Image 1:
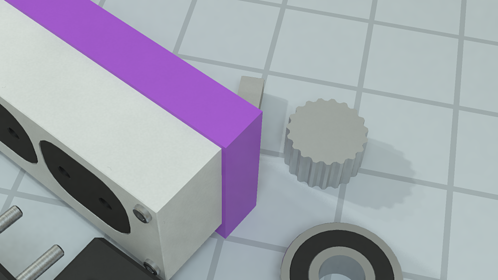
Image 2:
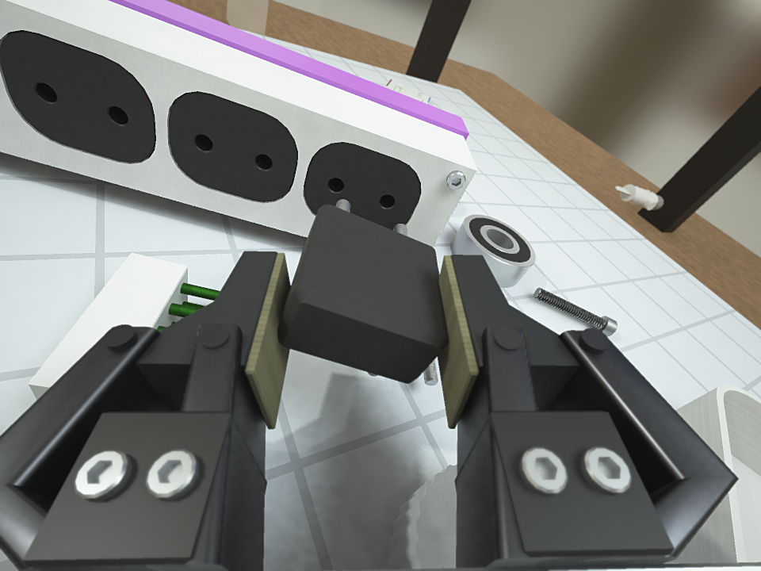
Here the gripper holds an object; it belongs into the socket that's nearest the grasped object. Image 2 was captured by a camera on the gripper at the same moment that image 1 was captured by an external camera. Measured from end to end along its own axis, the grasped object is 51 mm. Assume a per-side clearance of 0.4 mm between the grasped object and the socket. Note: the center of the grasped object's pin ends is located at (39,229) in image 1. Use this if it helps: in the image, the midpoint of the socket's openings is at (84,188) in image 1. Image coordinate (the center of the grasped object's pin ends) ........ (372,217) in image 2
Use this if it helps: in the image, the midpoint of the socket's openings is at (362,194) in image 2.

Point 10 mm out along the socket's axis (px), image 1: (61,209)
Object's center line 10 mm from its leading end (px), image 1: (13,250)
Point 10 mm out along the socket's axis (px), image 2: (361,209)
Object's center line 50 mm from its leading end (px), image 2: (361,343)
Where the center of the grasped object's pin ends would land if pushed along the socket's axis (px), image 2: (373,184)
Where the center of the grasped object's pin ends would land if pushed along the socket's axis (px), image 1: (87,184)
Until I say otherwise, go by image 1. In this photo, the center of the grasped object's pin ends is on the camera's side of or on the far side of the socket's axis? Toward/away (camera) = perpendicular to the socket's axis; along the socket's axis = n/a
Camera's side
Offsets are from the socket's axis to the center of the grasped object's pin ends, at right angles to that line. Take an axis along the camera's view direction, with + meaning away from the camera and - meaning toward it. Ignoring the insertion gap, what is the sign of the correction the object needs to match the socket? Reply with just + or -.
+
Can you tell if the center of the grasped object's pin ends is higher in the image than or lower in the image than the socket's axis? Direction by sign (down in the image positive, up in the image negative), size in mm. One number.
-0.1
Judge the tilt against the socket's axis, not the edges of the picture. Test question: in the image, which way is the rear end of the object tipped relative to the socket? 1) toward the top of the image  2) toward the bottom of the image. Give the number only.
1
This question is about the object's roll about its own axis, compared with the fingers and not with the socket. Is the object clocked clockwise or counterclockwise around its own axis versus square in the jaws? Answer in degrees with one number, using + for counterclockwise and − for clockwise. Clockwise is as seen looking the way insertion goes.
-22
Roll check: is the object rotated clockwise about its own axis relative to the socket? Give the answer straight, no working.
Yes
